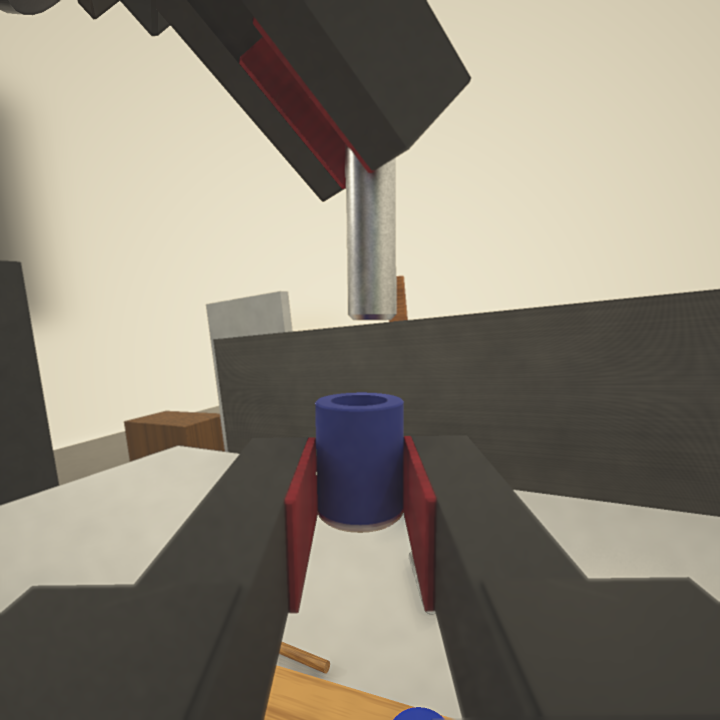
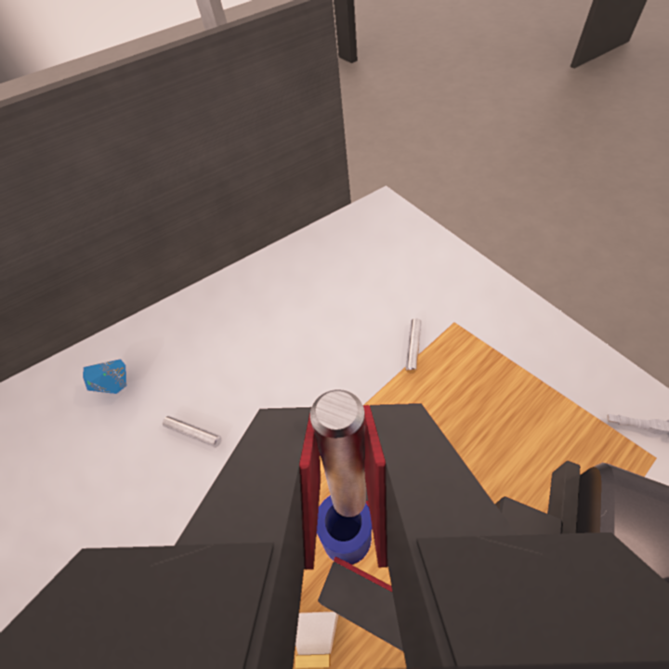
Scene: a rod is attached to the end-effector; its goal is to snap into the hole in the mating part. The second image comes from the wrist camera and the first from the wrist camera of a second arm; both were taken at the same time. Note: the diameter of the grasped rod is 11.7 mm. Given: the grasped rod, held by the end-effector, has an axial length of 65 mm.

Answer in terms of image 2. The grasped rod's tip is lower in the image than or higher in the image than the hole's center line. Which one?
Higher

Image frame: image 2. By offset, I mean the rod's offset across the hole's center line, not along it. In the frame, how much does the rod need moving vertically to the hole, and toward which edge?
2.2 mm, toward the bottom edge

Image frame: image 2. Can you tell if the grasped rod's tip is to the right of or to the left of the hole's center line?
Right

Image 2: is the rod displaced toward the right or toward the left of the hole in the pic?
toward the right
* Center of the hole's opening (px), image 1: (359, 400)
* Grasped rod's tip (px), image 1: (372, 320)
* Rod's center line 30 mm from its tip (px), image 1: (370, 191)
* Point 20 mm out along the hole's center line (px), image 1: (358, 319)
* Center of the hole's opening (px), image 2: (343, 520)
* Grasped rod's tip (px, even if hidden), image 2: (349, 499)
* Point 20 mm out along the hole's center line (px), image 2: (340, 506)
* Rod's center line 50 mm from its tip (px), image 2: (340, 439)
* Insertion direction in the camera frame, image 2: [0.07, 0.63, 0.77]
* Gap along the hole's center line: 19.8 mm
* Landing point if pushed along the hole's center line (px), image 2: (351, 514)
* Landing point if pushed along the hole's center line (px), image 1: (372, 401)
